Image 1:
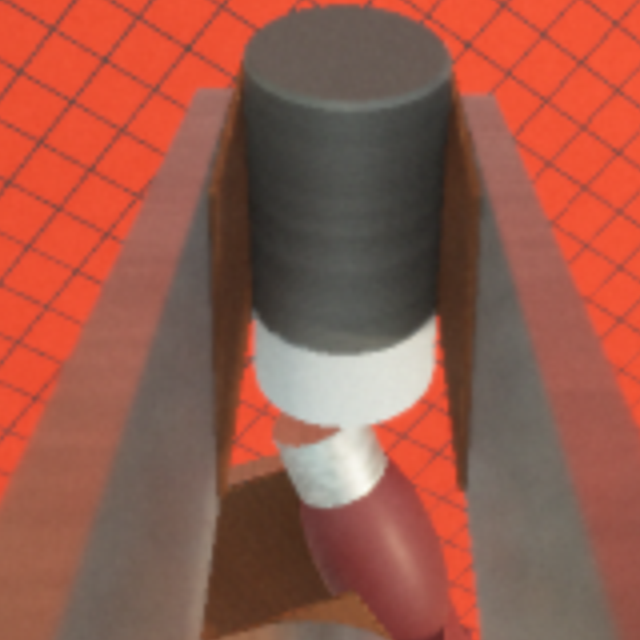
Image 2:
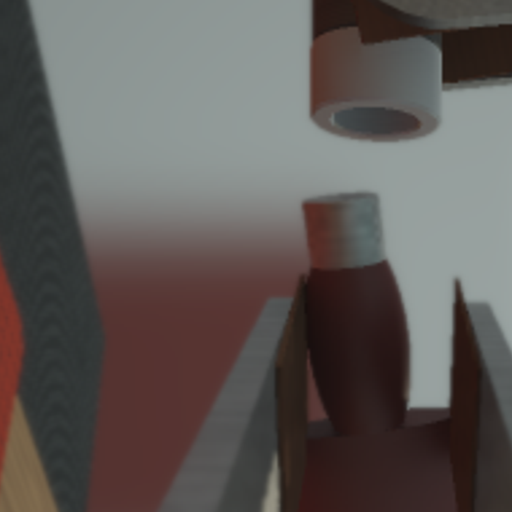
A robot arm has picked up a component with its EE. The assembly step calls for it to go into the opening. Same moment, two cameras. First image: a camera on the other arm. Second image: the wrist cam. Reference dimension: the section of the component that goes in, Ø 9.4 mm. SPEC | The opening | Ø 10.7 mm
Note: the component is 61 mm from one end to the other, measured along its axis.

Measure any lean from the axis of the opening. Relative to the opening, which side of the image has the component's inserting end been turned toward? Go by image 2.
Left
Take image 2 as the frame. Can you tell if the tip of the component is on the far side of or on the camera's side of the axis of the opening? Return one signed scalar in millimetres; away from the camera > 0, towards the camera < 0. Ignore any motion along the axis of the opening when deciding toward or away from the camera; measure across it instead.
-3
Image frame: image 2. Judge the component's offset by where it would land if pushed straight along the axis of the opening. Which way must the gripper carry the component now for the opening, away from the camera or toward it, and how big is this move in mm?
Away from the camera, 3 mm.
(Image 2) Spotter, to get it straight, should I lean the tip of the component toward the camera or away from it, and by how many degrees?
Away from the camera, 20°
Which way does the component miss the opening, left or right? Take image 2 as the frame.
left
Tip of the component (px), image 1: (315, 415)
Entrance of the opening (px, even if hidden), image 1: (344, 366)
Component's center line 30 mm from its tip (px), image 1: (411, 621)
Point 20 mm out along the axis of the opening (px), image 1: (343, 513)
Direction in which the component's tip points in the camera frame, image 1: [-0.27, -0.83, -0.48]
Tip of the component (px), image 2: (340, 197)
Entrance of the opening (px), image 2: (376, 122)
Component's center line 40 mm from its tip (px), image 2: (378, 496)
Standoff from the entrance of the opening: 10 mm
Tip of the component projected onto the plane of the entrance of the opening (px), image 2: (341, 113)
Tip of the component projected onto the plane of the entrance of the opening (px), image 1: (314, 337)
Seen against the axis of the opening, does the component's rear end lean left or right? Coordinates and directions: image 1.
Right
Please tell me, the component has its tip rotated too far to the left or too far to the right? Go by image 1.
Too far to the left.
